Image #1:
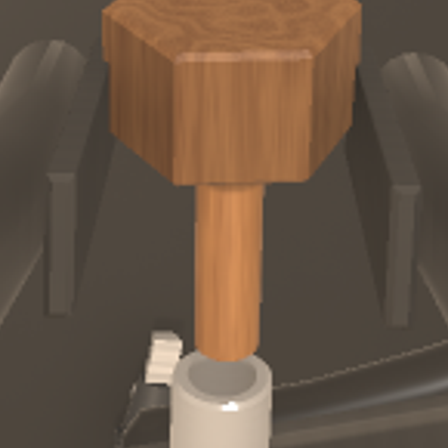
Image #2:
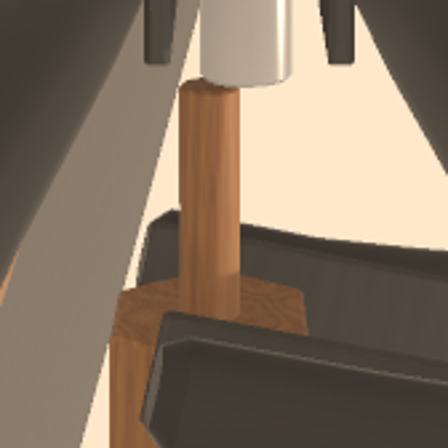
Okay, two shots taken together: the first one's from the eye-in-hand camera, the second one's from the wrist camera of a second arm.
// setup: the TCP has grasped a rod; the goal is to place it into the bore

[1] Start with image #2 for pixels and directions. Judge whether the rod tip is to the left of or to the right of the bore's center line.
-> Left
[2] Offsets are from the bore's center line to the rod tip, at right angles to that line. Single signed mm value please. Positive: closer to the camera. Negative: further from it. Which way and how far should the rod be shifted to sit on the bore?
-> -0.6
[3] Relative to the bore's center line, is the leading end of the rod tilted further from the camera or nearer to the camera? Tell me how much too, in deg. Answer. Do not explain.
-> Nearer, 1°
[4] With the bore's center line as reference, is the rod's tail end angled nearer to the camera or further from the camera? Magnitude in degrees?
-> Further, 1°
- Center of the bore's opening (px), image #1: (222, 374)
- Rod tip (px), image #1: (226, 343)
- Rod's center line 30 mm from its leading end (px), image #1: (232, 31)
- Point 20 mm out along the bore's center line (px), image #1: (230, 168)
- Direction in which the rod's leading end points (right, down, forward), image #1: [-0.02, 0.93, 0.38]
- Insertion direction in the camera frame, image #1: [-0.04, 0.93, 0.37]
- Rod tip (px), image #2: (209, 84)
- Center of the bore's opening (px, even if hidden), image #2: (245, 76)
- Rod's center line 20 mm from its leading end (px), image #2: (210, 298)
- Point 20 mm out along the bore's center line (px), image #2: (245, 291)
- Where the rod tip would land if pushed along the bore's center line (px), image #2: (209, 78)
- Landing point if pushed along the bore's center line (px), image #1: (226, 348)
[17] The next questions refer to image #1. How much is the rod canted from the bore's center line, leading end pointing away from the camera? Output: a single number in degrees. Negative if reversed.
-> 1
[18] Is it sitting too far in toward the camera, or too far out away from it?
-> Too far out away from it
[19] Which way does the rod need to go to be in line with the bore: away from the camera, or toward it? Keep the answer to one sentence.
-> It needs to go toward the camera.
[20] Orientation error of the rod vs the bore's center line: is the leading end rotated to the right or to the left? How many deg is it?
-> Right, 1°
